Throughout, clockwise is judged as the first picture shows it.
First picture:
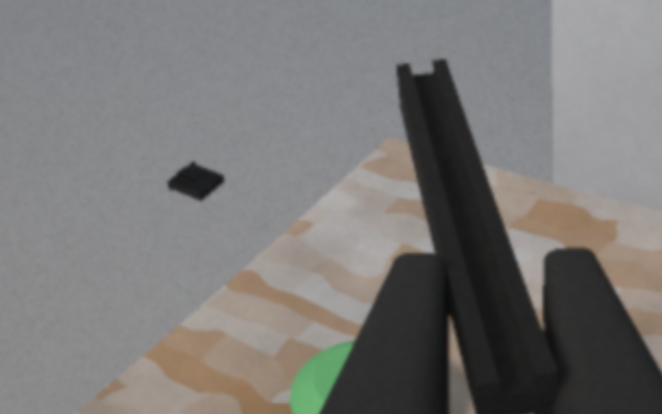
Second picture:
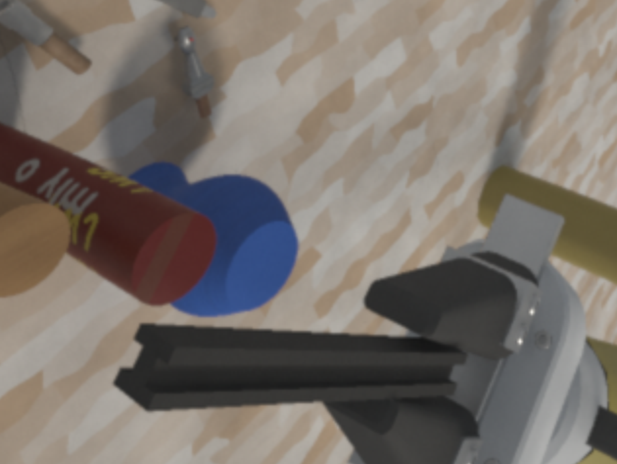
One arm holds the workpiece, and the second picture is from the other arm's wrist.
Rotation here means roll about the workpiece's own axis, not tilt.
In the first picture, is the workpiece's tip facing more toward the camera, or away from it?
away
